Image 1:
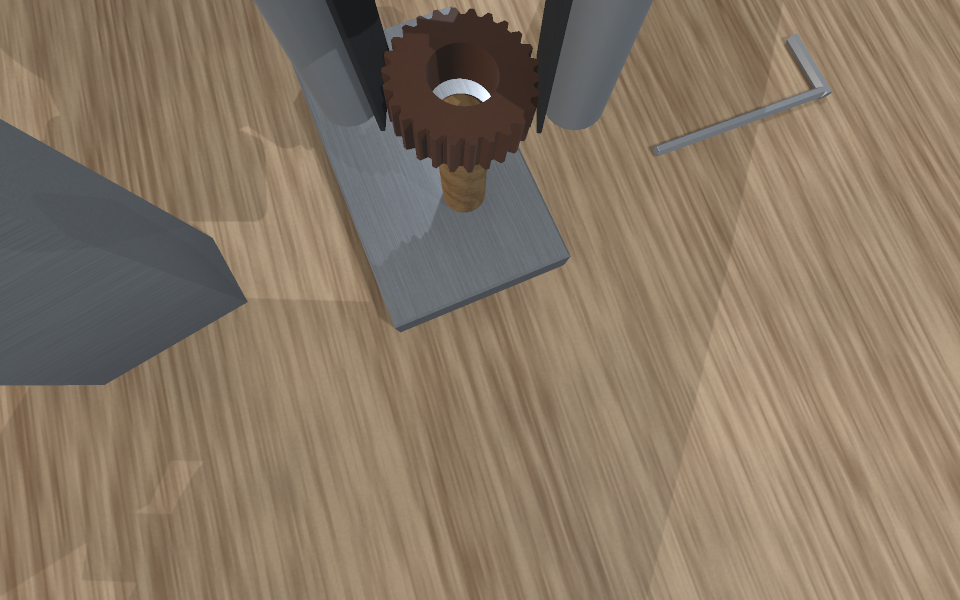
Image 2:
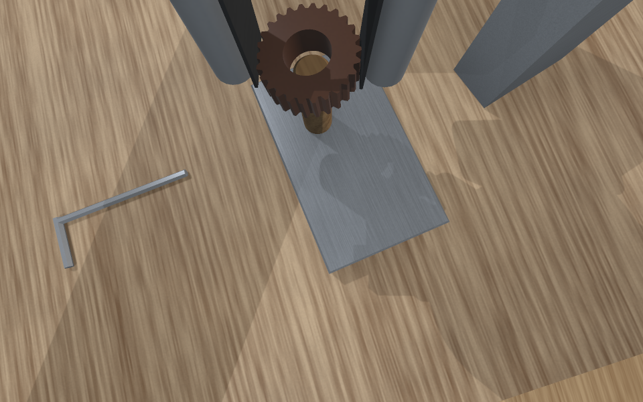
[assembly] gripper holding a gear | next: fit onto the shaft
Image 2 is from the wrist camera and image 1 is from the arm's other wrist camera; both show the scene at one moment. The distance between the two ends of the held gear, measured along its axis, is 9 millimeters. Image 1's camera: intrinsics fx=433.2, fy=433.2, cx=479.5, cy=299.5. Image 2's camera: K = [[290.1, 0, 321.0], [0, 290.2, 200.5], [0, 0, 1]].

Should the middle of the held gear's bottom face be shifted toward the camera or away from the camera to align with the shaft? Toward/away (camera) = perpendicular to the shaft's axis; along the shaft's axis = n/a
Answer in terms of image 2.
away

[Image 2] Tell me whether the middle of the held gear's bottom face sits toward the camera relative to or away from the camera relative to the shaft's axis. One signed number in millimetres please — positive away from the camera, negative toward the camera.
-1

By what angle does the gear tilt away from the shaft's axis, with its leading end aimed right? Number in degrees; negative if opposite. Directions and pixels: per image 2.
4
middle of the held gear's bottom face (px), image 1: (461, 107)
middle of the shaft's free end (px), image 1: (460, 116)
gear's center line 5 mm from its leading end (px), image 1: (462, 89)
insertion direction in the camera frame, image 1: [-0.02, 0.19, 0.98]
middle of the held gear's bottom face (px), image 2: (311, 71)
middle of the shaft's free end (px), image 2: (312, 70)
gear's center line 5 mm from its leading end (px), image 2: (309, 61)
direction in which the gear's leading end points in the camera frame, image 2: [0.10, 0.12, 0.99]
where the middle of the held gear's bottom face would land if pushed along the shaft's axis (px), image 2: (311, 73)
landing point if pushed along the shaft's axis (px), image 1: (461, 110)

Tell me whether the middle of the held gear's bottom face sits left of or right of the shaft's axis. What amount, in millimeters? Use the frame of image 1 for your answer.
0 mm
